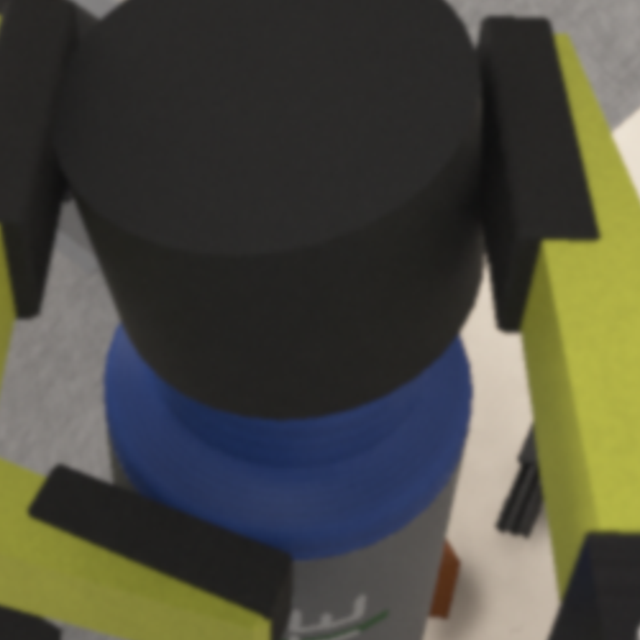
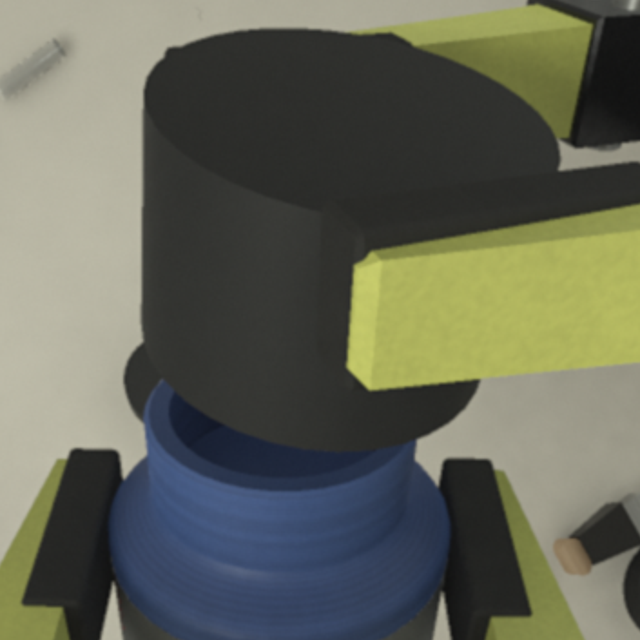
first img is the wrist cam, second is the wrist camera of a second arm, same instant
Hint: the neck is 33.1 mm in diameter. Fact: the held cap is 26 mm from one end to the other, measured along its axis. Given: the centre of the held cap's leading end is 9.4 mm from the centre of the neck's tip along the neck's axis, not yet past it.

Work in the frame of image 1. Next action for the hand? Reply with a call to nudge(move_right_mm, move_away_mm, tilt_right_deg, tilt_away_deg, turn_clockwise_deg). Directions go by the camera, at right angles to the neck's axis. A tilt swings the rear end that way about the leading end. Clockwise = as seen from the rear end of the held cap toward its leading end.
nudge(-0.3, 3.9, 9, 4, 0)
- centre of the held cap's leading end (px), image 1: (297, 254)
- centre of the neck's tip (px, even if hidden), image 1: (293, 282)
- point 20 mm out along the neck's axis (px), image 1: (300, 157)
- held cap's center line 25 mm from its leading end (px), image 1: (264, 89)
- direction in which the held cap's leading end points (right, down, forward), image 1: [0.13, 0.72, 0.68]
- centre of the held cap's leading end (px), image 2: (314, 332)
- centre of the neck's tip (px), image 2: (282, 407)
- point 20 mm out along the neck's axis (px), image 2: (284, 251)
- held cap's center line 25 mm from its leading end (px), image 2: (353, 121)
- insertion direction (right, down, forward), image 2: [-0.02, 0.78, 0.63]
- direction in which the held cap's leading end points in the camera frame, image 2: [-0.13, 0.68, 0.72]
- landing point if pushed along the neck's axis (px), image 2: (311, 400)
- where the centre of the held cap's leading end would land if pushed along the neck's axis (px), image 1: (294, 309)
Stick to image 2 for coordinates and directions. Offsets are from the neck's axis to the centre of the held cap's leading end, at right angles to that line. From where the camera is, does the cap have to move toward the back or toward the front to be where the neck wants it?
front
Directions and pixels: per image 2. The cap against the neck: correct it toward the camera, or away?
toward the camera
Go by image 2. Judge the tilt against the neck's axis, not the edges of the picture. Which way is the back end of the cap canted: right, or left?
It's canted right.
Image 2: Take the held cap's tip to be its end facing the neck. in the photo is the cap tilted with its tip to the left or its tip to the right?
left
